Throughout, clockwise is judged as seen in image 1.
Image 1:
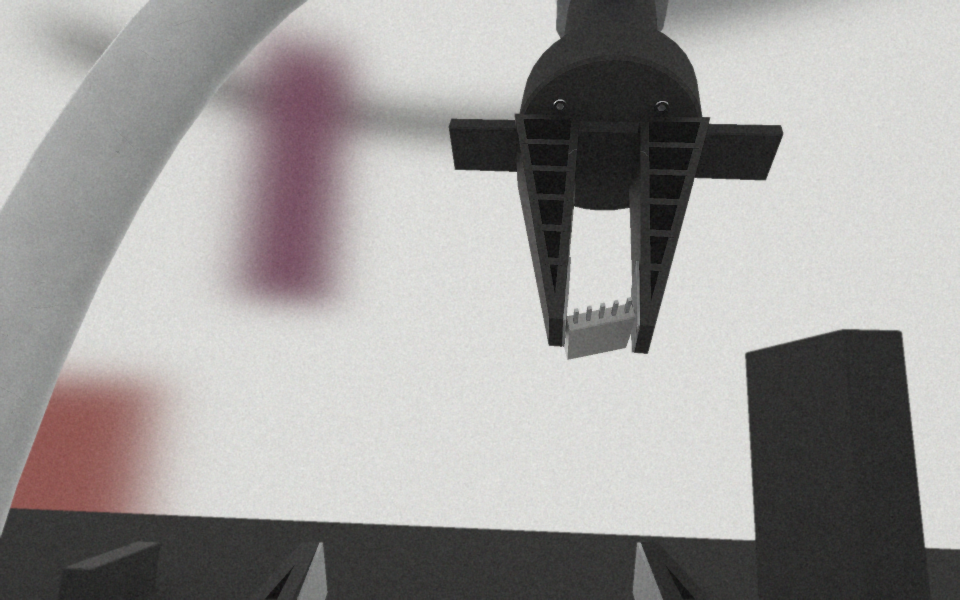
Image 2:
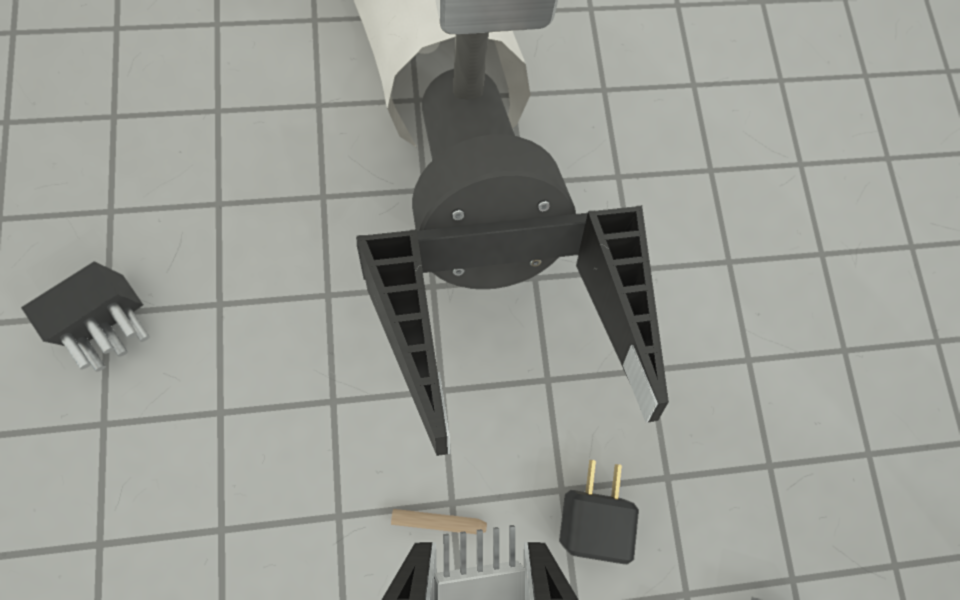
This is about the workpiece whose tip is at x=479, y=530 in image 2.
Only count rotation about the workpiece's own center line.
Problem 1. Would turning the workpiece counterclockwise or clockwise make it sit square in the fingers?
clockwise
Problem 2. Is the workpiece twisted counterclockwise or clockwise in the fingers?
counterclockwise
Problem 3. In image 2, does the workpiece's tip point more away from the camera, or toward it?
toward
